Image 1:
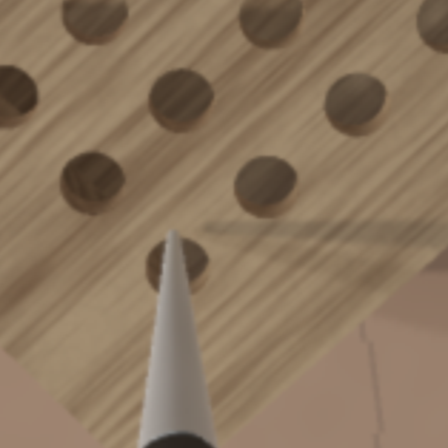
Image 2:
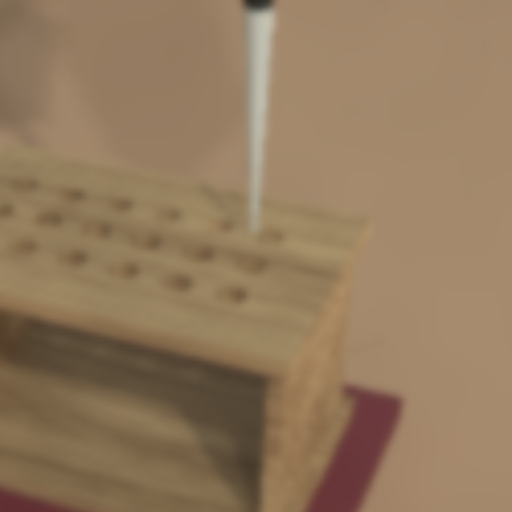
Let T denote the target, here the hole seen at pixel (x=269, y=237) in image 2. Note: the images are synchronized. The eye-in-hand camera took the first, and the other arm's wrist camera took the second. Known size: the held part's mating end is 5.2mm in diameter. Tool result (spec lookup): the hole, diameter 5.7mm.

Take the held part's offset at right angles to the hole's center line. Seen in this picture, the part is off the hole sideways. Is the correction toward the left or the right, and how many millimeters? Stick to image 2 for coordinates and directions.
Toward the right, 3.2 mm
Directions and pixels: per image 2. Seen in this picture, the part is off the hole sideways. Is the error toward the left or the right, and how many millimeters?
Toward the left, 3.2 mm
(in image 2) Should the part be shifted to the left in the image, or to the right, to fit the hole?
It should be shifted to the right.
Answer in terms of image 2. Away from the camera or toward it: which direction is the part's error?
Toward the camera.
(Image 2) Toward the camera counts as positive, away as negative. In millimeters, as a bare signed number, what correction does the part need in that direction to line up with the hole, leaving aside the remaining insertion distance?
-2.1
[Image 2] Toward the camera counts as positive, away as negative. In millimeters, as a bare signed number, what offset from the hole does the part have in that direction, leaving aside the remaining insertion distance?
2.1
